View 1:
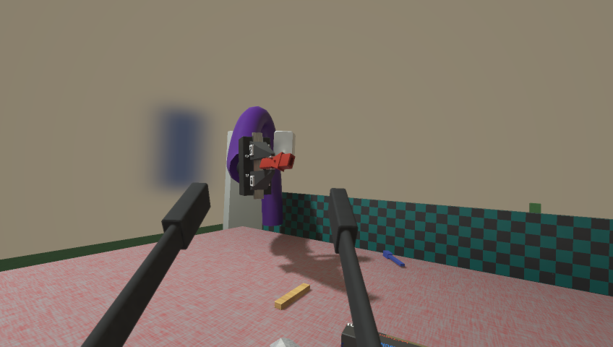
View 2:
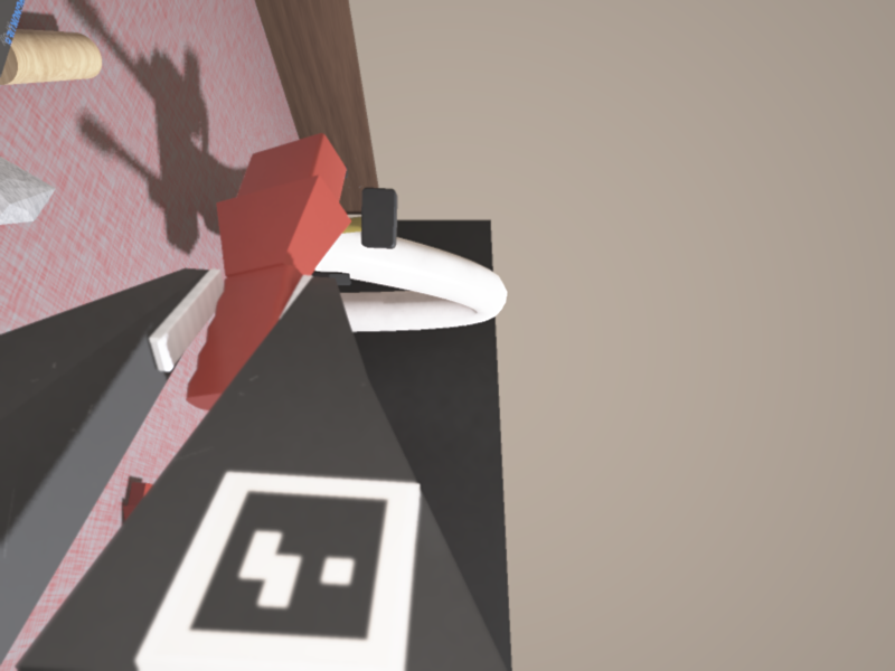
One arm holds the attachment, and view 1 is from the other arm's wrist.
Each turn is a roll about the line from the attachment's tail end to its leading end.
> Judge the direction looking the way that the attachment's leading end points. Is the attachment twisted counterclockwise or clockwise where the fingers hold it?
counterclockwise

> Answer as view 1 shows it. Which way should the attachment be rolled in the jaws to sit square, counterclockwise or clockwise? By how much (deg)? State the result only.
counterclockwise, 23°

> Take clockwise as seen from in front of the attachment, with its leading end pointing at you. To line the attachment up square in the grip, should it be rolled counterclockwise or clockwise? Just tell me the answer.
counterclockwise

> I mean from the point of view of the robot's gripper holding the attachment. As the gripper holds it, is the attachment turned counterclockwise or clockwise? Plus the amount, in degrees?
counterclockwise, 23°
